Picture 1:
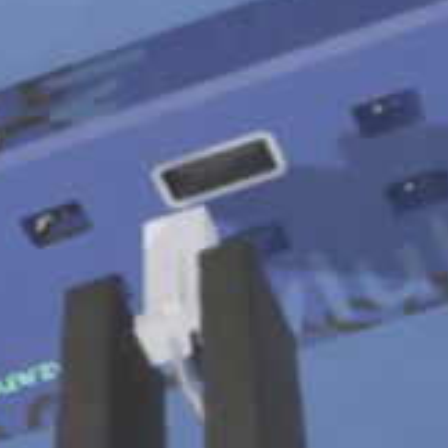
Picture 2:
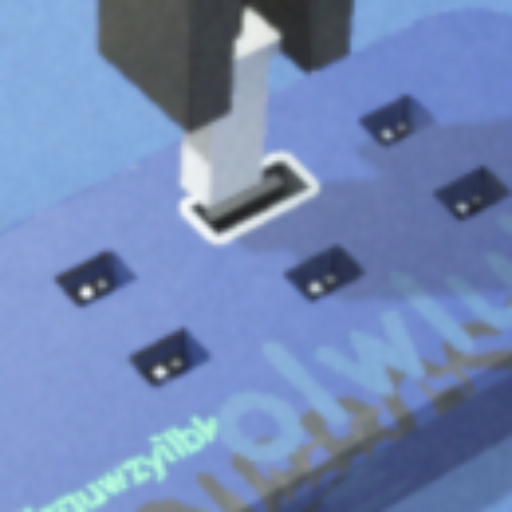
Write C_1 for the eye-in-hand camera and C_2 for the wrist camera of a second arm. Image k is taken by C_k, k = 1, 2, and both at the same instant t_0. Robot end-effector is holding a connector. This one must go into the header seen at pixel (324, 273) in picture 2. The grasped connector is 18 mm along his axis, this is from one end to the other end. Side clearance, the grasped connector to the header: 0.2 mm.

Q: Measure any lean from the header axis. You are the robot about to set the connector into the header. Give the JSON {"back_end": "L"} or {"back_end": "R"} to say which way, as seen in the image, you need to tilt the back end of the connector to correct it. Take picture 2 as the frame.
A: {"back_end": "R"}
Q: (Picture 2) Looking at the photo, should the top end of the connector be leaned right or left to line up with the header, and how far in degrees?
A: Right, 3.9°
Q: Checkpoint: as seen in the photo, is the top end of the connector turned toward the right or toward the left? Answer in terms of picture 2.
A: left
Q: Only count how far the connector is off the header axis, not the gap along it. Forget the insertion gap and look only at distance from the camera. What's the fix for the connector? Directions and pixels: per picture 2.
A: Move it toward the camera.
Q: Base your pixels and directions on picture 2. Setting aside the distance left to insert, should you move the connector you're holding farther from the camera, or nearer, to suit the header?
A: Nearer
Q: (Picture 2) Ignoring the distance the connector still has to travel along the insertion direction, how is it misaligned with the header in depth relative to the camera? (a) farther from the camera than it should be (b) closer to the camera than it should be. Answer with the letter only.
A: a
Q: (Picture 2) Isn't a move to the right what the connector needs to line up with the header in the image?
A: Yes
